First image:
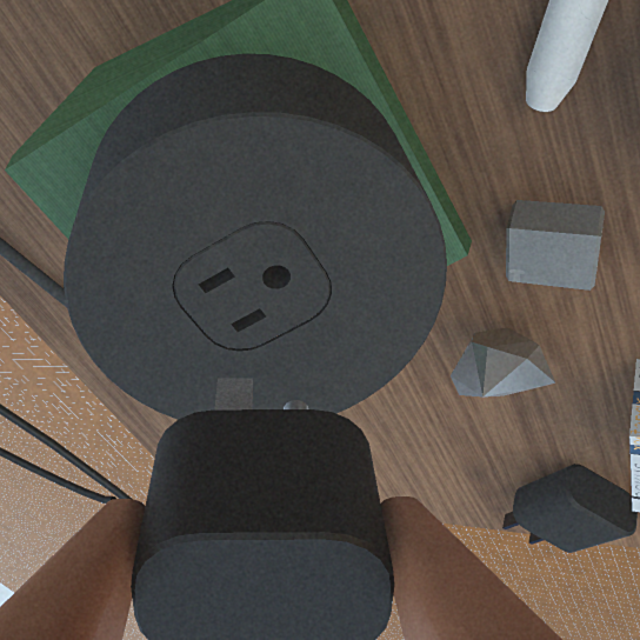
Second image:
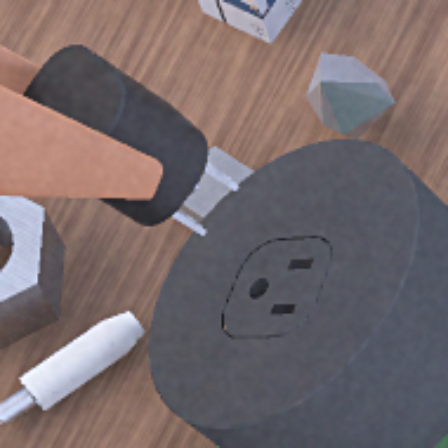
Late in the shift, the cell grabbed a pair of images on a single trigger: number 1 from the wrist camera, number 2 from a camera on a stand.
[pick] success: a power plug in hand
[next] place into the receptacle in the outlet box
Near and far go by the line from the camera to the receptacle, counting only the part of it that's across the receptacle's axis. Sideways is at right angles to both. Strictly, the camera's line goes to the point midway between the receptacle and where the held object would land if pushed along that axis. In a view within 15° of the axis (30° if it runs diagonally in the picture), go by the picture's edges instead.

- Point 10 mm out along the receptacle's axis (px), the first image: (255, 317)
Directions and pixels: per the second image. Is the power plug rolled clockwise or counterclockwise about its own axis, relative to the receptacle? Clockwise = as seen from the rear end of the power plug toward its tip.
Clockwise
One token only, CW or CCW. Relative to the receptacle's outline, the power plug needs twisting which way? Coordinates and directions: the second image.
CCW
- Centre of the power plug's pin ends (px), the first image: (264, 408)
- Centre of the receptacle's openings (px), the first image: (253, 290)
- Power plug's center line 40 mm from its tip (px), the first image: (263, 587)
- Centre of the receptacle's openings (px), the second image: (276, 287)
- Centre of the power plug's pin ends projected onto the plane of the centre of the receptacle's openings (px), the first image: (255, 310)
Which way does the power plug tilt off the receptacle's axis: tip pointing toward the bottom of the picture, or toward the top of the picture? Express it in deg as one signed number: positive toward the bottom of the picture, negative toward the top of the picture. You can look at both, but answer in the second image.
-7
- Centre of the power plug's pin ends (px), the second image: (205, 196)
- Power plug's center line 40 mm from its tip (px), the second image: (77, 113)
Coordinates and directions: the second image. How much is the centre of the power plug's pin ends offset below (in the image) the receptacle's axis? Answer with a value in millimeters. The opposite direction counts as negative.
-5.4
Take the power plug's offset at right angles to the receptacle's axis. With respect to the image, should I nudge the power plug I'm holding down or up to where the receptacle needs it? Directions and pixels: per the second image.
down
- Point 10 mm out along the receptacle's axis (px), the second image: (249, 264)
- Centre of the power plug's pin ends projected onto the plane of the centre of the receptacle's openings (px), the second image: (290, 269)
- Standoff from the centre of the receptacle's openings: 31.0 mm
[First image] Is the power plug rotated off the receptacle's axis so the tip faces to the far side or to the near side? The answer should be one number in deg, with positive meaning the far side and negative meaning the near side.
7
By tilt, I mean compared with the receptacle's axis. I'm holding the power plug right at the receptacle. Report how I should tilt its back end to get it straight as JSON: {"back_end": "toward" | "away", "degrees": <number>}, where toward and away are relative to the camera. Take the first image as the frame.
{"back_end": "away", "degrees": 7}
